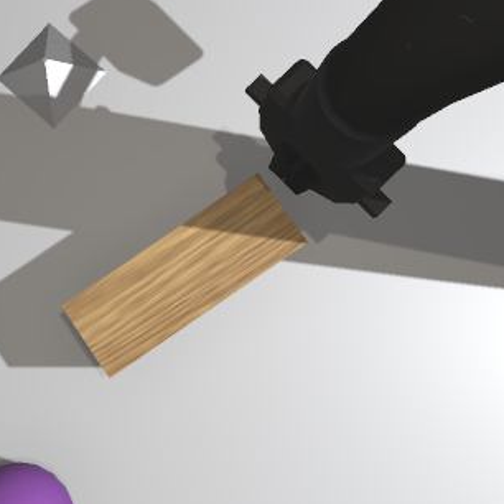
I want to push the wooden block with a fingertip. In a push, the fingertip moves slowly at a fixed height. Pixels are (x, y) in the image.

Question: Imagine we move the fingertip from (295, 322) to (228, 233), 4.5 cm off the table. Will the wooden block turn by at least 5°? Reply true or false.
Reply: true

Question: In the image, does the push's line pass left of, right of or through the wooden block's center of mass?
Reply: Right of it

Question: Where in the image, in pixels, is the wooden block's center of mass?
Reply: (182, 278)

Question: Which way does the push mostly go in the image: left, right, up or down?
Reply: up
